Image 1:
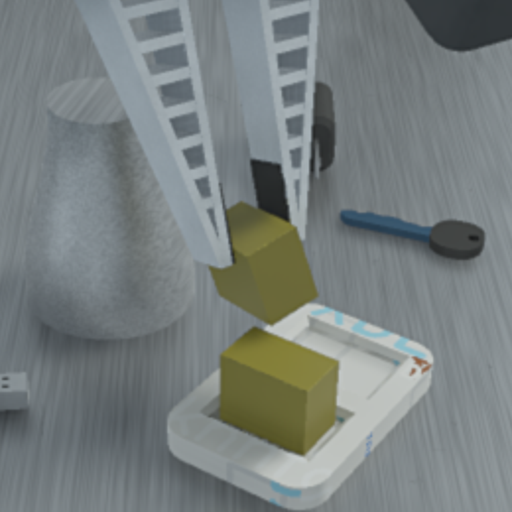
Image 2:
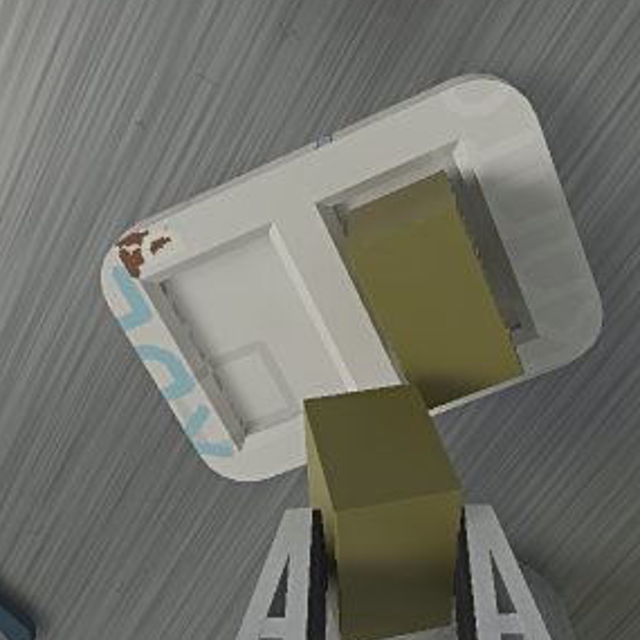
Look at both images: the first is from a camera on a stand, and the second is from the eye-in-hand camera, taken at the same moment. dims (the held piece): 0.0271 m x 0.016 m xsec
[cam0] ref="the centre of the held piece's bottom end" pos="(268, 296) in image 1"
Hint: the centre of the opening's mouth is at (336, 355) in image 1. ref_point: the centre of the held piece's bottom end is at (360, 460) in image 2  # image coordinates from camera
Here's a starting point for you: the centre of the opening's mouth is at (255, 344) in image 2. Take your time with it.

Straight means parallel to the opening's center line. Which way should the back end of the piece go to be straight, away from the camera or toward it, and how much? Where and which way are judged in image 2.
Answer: Toward the camera, 10 degrees.

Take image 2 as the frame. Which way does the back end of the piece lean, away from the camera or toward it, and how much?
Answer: Away from the camera, 10 degrees.

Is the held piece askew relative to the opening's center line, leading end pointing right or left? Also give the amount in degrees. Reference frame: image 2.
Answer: left, 15 degrees

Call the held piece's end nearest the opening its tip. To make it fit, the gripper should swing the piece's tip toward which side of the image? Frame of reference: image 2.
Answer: Right

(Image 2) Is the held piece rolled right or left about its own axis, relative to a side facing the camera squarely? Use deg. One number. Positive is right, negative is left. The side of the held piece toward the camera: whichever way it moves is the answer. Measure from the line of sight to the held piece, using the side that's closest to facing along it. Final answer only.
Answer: 13

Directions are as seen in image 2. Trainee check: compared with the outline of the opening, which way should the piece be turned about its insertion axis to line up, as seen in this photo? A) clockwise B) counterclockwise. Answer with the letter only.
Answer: B

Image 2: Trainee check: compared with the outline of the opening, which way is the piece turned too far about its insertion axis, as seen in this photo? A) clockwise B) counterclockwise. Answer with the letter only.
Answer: A

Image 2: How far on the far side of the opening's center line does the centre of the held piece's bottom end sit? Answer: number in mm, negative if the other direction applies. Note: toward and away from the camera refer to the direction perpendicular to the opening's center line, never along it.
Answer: 6.8

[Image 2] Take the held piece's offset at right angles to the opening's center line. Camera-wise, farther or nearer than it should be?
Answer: Farther
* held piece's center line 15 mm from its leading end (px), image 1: (251, 250)
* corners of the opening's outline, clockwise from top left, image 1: (272, 354), (309, 320), (401, 357), (366, 393)
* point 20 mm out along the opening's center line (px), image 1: (341, 297)
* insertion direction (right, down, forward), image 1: [-0.04, 0.73, 0.68]
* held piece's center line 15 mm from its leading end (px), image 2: (384, 534)
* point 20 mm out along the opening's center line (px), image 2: (238, 399)
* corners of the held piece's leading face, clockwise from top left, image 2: (302, 398), (414, 381), (410, 513), (311, 531)
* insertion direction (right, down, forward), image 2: [0.02, -0.44, 0.90]
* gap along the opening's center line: 20.4 mm
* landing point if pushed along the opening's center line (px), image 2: (361, 398)
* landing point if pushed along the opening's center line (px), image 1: (266, 356)

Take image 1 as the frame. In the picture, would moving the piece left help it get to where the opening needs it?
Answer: No

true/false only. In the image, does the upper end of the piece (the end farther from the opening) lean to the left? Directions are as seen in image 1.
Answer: true

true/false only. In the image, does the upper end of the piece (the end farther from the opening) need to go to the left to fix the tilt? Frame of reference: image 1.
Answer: false
